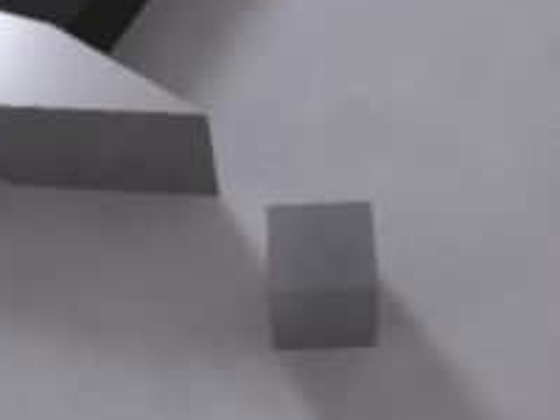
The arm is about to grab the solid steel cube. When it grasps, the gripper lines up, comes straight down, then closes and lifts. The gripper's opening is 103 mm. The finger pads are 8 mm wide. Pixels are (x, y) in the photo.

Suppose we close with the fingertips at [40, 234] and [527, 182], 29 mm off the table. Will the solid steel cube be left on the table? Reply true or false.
true
